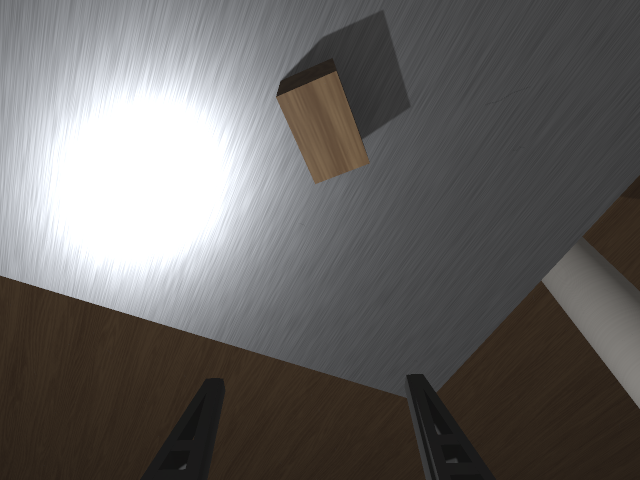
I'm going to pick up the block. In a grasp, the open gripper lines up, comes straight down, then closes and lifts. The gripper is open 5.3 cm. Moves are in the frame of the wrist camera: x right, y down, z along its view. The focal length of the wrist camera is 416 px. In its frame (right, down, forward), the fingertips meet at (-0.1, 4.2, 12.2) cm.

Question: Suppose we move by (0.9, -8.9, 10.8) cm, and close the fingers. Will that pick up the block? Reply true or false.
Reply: true

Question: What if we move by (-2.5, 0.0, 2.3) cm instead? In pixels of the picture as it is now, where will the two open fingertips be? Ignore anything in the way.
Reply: (166, 361) and (318, 358)

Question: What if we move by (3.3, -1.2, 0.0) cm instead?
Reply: (336, 341) and (516, 338)
